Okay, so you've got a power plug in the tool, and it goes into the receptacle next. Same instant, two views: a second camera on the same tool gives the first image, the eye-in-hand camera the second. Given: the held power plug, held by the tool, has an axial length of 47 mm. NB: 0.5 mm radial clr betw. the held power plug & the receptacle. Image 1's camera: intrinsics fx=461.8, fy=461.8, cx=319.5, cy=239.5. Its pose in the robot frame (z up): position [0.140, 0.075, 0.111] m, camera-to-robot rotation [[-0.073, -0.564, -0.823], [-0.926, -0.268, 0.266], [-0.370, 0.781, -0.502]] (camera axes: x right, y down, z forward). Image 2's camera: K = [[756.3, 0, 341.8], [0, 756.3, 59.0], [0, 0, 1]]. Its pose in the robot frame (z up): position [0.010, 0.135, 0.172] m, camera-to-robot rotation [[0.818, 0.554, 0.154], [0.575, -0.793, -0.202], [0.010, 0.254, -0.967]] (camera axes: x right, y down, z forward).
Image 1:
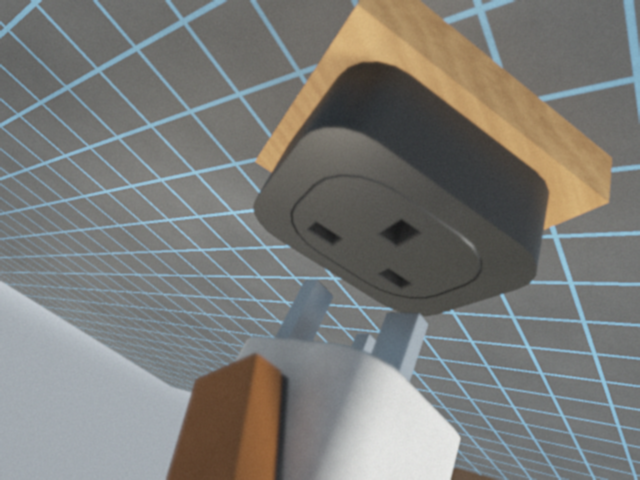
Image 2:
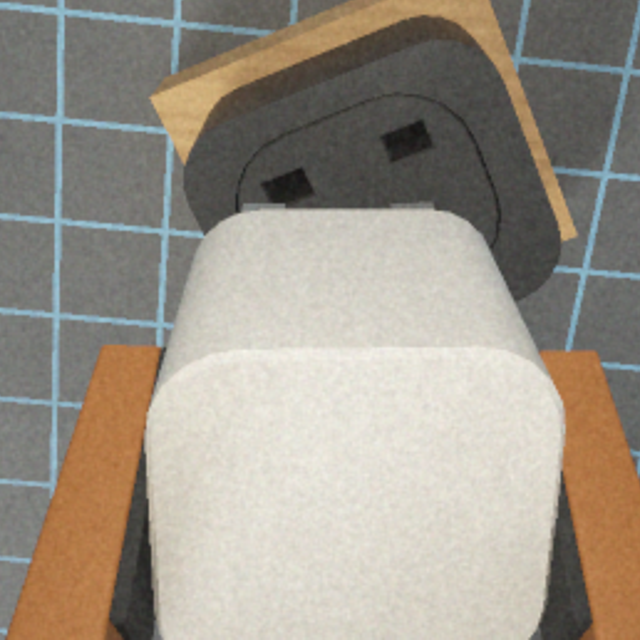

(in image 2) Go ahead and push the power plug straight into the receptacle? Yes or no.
No. Swing the power plug's tail end 2.0 degrees left, pivoting on its tip. Turn it 23.7 degrees counterclockwise, as seen from its tail end. Move the power plug 5.6 mm right and 1.7 mm toward the camera. Then slide it straight in.
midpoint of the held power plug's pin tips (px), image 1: (379, 315)
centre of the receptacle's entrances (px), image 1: (380, 244)
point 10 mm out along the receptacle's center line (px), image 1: (366, 280)
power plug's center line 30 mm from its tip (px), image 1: (325, 450)
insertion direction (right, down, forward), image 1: [0.37, -0.78, 0.50]
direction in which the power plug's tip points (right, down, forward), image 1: [0.40, -0.76, 0.51]
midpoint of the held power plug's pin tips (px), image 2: (337, 270)
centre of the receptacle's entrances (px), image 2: (368, 212)
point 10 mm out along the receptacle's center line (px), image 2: (371, 240)
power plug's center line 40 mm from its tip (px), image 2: (351, 471)
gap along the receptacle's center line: 15.8 mm
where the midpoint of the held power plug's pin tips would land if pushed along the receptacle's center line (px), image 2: (336, 223)
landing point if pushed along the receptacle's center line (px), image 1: (399, 258)
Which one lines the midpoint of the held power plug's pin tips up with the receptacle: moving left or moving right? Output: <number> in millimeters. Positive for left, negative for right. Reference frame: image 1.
5.2
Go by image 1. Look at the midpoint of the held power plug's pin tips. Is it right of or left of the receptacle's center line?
right
